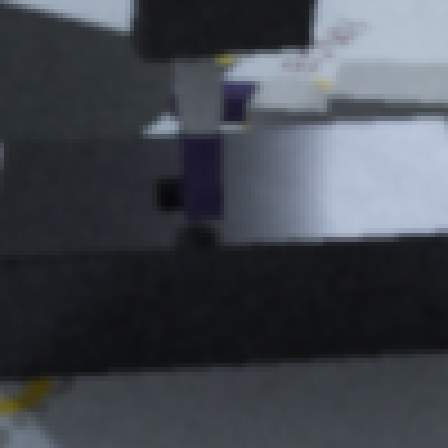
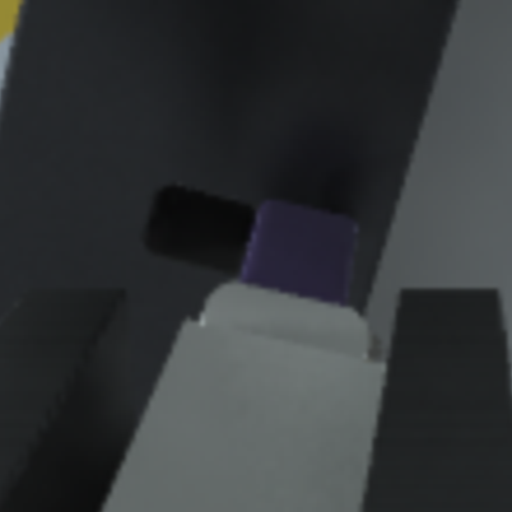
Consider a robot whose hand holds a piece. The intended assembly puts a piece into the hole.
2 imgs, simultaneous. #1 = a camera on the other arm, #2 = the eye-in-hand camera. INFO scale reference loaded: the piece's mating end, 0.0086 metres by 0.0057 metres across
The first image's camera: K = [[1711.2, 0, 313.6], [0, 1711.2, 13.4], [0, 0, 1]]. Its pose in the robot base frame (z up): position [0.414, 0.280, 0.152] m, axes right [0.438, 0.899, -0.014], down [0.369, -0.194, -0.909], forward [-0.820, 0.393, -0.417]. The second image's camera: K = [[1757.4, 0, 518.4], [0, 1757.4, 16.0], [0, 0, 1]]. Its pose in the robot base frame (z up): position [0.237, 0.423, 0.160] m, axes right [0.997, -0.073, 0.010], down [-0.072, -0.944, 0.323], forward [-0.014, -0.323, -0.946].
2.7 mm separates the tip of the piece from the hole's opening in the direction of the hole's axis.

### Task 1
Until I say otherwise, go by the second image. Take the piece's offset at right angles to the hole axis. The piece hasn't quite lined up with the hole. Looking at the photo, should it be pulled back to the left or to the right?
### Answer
It should be pulled back to the left.
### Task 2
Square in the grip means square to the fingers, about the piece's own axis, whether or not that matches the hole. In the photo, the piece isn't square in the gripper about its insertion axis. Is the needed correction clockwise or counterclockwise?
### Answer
Counterclockwise
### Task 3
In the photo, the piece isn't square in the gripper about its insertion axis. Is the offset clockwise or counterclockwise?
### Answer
Clockwise
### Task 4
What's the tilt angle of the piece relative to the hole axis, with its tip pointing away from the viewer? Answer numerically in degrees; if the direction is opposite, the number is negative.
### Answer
0.0
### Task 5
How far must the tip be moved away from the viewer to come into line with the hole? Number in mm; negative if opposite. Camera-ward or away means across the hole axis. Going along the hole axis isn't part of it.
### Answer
+3
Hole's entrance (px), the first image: [179, 193]
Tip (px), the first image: [203, 205]
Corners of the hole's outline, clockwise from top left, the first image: [156, 178], [202, 175], [204, 209], [156, 211]
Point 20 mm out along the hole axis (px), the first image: [173, 74]
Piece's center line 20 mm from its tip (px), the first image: [197, 83]
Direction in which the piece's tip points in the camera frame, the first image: [0.01, 0.90, 0.43]
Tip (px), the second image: [304, 236]
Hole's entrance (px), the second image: [204, 230]
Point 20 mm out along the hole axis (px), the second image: [163, 345]
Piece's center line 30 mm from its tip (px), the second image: [264, 428]
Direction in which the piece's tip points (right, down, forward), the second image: [-0.02, -0.33, 0.94]
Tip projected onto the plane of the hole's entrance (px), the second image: [307, 222]
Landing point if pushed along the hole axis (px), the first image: [203, 221]
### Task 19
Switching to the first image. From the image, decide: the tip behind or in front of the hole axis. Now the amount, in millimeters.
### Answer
In front, 8 mm
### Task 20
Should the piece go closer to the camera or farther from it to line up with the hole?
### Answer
Farther
